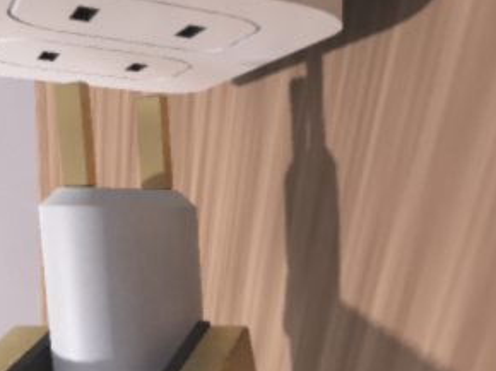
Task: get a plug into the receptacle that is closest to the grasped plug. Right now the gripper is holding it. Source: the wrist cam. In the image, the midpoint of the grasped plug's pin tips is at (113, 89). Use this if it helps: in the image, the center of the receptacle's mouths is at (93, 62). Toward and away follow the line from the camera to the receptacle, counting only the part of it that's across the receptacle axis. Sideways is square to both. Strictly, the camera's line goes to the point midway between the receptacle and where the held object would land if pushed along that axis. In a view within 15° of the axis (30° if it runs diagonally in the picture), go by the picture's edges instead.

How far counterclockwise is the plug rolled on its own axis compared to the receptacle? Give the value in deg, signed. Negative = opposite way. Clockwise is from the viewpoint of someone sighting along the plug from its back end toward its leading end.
-20
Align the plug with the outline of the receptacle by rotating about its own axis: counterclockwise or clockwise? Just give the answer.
counterclockwise
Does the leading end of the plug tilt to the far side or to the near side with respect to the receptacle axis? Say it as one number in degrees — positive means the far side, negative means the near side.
0
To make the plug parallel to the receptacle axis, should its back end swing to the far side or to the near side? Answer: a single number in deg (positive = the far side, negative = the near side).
0
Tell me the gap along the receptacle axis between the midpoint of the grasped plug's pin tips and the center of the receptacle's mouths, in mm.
5.5 mm
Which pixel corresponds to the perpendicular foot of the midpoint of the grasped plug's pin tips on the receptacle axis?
(96, 97)
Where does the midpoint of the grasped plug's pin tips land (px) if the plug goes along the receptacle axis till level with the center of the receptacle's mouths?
(110, 52)
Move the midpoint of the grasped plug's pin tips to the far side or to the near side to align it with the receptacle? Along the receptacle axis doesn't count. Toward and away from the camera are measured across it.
far side
